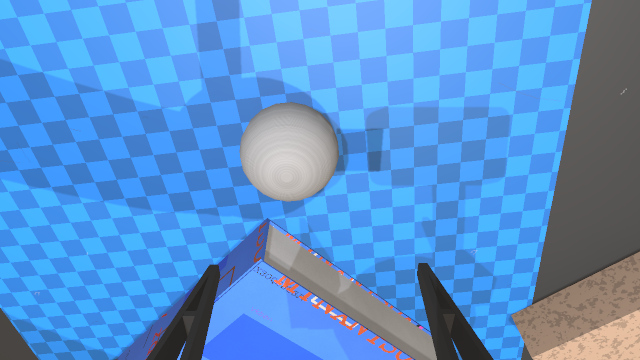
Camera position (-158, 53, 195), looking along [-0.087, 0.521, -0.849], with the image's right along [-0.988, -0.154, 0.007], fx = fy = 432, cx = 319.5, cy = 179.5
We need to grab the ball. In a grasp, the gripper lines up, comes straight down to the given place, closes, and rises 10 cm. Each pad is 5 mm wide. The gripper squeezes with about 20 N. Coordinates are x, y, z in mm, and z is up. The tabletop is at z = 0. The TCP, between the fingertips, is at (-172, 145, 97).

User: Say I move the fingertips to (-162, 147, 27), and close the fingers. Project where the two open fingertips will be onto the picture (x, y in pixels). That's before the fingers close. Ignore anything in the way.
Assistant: (225, 159) and (362, 159)

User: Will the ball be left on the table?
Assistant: No.

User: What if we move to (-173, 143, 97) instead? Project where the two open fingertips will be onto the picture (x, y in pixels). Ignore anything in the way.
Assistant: (222, 263) and (422, 261)

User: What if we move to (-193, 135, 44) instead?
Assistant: (297, 164) and (449, 163)

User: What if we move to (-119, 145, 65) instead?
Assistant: (86, 191) and (256, 190)

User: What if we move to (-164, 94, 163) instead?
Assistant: (52, 343) and (590, 338)

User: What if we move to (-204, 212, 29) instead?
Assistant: (299, 278) and (415, 277)
